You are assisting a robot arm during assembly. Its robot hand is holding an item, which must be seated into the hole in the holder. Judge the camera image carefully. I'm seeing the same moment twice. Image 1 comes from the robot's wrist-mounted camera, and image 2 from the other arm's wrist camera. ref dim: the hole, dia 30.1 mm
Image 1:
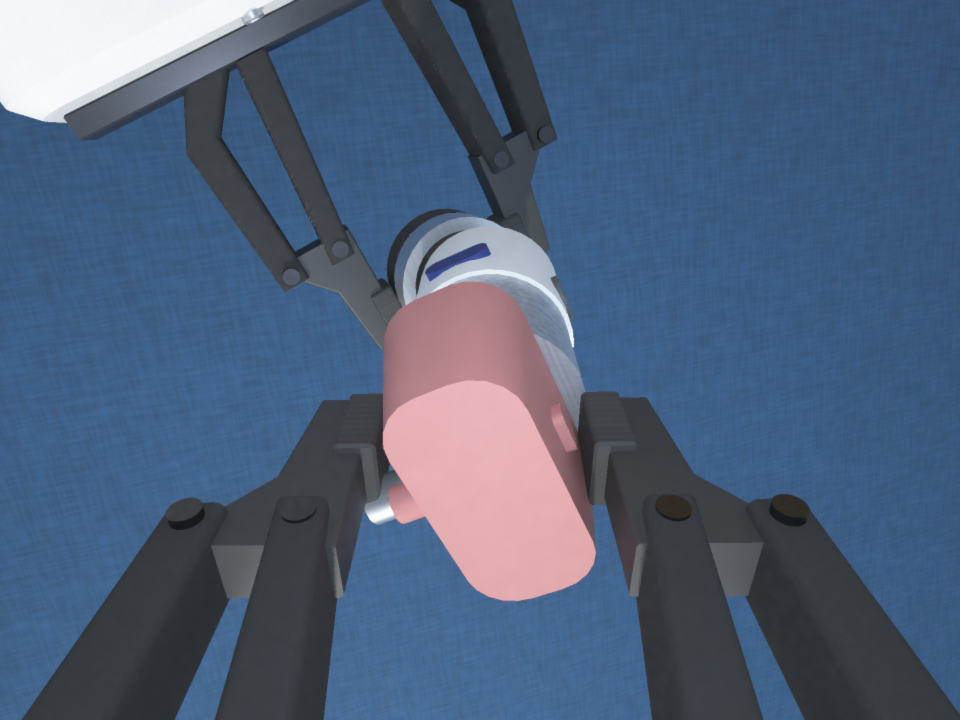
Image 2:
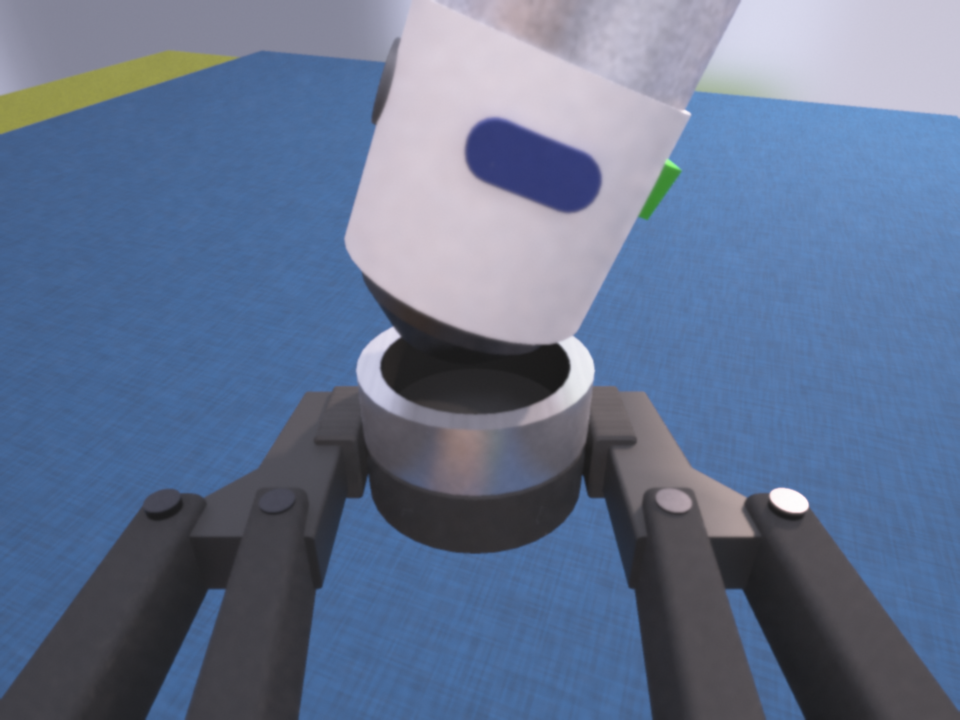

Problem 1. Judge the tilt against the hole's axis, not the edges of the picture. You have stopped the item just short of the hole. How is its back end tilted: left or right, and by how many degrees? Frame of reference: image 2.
Right, 21°
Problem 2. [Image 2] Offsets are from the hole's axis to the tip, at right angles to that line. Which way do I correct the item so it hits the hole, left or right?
right
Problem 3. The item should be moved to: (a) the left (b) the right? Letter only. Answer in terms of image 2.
b
